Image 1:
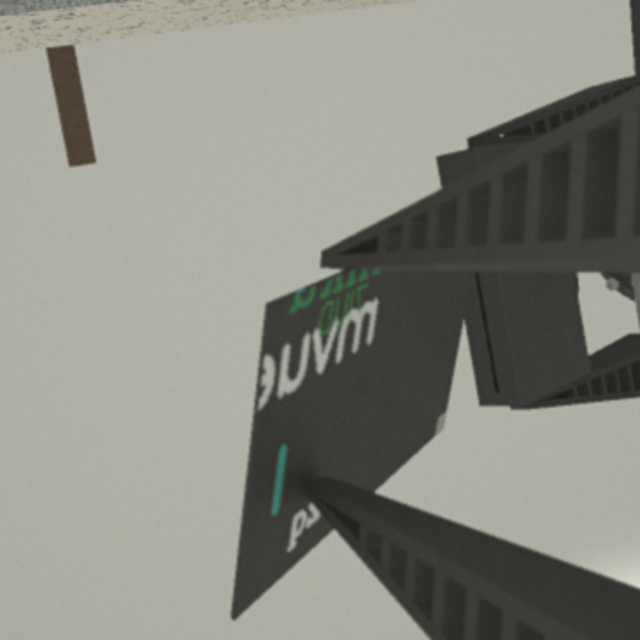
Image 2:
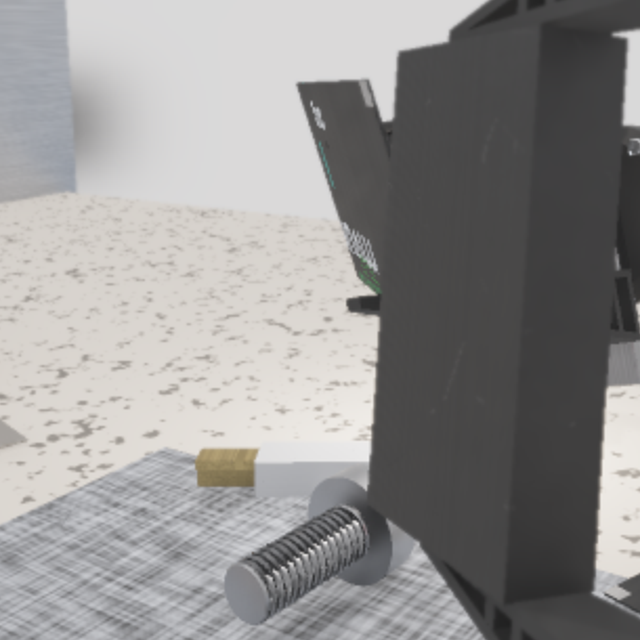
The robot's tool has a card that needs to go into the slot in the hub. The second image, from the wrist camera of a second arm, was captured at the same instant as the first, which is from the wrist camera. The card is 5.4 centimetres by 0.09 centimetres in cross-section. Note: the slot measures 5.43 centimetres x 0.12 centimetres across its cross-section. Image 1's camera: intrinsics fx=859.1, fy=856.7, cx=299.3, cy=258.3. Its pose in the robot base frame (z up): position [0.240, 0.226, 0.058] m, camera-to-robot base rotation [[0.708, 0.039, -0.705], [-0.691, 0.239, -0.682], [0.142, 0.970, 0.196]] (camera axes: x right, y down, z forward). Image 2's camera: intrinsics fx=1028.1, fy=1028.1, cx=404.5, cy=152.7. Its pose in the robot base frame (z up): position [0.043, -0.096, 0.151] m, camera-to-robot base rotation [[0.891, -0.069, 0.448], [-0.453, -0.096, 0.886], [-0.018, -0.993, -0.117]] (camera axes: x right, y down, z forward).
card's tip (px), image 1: (461, 324)
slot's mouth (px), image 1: (479, 291)
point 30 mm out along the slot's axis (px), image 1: (408, 313)
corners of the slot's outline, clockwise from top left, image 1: (460, 194), (463, 193), (498, 388), (494, 388)
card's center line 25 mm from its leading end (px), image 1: (417, 355)
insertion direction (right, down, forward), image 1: [0.70, -0.15, 0.70]
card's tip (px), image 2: (411, 222)
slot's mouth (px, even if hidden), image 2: (420, 256)
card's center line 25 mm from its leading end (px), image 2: (380, 206)
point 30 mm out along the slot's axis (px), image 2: (343, 240)
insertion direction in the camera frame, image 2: [0.45, 0.00, -0.89]
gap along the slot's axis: 25 mm
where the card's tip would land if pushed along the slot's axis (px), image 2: (484, 232)
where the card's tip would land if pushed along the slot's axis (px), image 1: (518, 304)

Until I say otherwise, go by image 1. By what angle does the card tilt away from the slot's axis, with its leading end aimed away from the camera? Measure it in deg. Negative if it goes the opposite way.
+11

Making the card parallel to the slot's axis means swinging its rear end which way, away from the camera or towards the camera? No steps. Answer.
away

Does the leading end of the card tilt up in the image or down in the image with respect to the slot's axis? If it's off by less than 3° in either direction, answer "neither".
up

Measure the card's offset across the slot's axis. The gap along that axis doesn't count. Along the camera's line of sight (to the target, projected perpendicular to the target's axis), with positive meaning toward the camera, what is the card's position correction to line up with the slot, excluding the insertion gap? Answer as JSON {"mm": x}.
{"mm": -10}

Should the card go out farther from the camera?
Yes

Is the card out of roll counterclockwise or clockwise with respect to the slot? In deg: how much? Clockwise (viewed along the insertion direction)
23° clockwise

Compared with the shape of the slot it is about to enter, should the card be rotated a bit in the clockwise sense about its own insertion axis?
No

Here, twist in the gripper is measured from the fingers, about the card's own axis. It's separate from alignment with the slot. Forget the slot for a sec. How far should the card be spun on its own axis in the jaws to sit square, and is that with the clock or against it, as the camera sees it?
13 degrees against the clock

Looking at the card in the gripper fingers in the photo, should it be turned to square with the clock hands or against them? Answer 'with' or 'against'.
against

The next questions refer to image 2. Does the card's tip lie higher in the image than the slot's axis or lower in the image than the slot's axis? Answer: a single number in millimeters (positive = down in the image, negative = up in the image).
-5

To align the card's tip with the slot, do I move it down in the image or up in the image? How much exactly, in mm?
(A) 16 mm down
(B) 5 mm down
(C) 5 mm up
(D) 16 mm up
B
